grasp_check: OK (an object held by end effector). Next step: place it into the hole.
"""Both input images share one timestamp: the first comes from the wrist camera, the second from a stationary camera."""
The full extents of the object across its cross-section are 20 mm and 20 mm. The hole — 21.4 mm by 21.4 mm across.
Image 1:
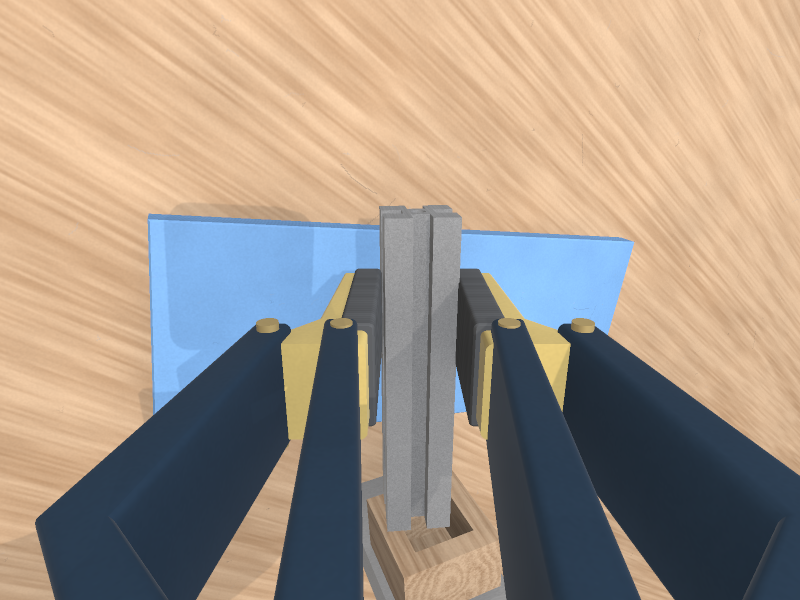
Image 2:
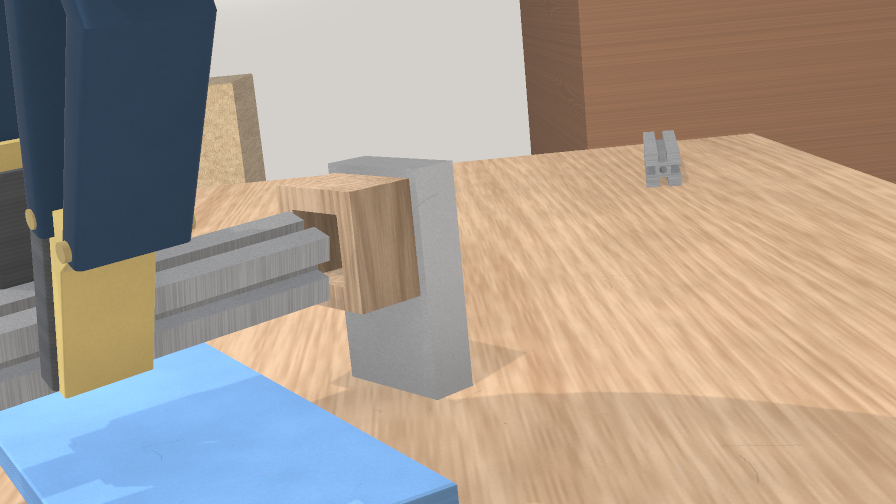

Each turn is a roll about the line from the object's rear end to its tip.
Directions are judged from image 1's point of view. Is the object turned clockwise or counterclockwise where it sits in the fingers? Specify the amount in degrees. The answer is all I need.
counterclockwise, 6 degrees
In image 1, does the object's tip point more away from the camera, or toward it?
away
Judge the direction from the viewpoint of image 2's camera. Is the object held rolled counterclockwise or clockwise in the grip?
counterclockwise
